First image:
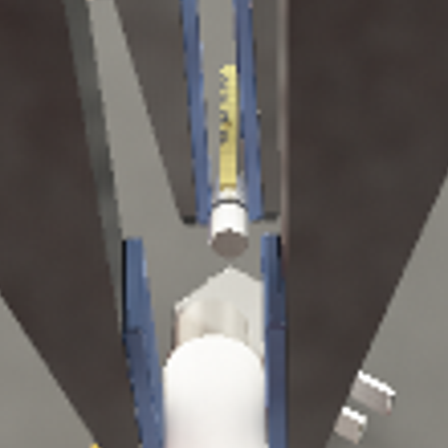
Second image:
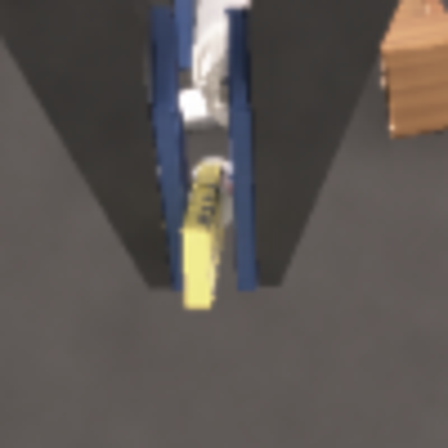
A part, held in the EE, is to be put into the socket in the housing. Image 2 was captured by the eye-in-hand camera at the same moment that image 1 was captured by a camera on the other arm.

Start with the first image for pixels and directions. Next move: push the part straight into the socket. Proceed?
No. Swing the part's rear end 6° away from the camera, pivoting on its leading end. Move the part 2.5 mm left and 2.5 mm towards the camera. Then push it straight in.
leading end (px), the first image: (229, 243)
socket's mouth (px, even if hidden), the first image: (213, 329)
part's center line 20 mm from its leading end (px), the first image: (229, 139)
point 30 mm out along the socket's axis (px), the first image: (208, 182)
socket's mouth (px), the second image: (239, 93)
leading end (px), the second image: (215, 180)
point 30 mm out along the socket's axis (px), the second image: (235, 190)
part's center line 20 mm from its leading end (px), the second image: (204, 235)
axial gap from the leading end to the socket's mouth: 20.4 mm
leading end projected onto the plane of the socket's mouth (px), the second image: (220, 115)
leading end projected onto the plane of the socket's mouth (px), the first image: (233, 346)

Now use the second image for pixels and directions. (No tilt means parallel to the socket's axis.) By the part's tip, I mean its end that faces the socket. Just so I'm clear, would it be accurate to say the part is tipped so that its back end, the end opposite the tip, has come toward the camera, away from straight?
Yes

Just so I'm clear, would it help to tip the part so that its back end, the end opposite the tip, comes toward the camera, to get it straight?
No
